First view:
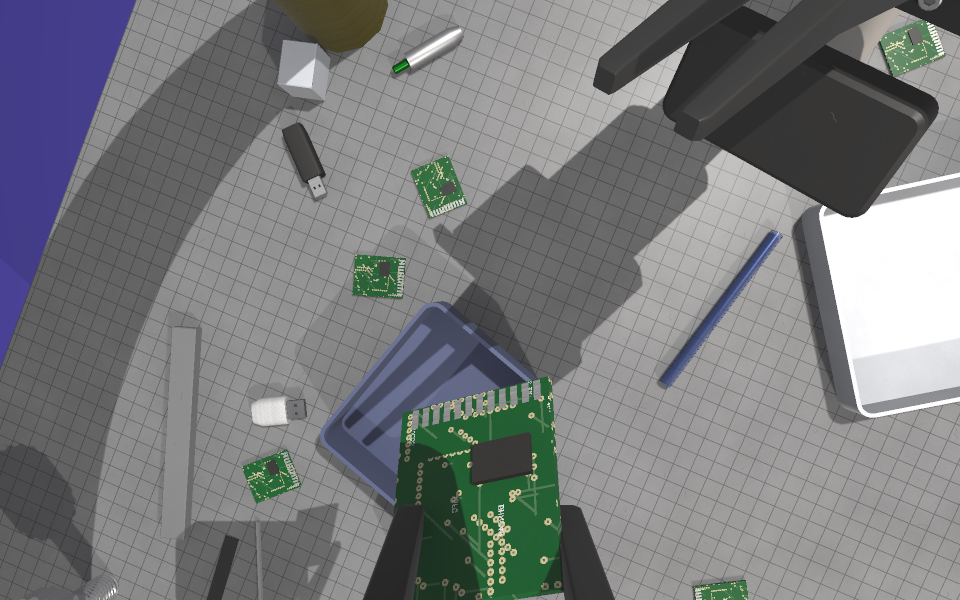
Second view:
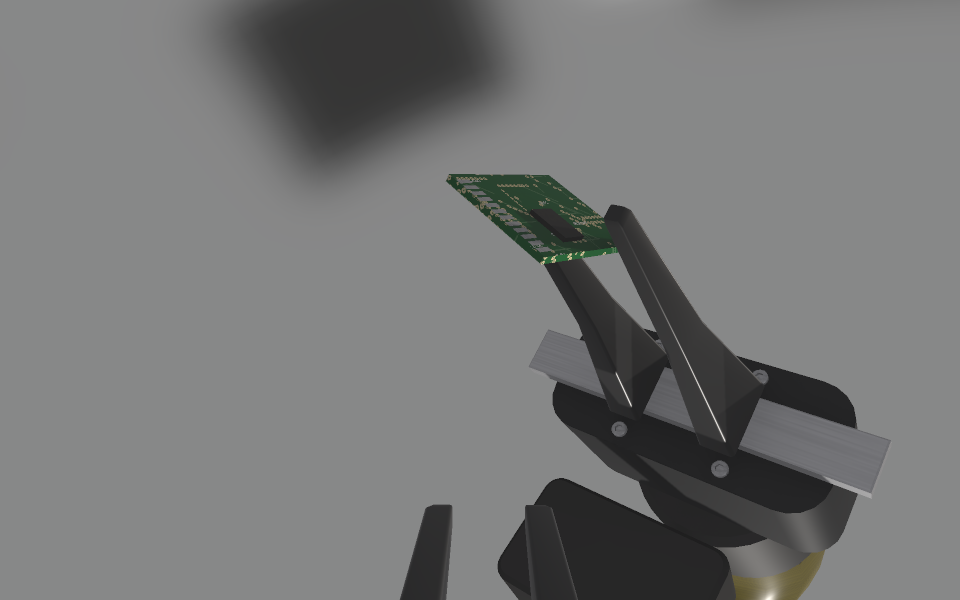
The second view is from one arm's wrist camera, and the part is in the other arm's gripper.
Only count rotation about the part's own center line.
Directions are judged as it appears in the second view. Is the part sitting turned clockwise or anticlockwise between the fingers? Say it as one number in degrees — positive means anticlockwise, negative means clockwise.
-25
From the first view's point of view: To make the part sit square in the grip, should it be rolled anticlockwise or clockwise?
clockwise
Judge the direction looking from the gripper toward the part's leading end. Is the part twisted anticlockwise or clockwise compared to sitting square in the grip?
anticlockwise
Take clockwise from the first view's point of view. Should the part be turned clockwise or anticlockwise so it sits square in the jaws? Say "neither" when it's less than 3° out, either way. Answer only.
clockwise
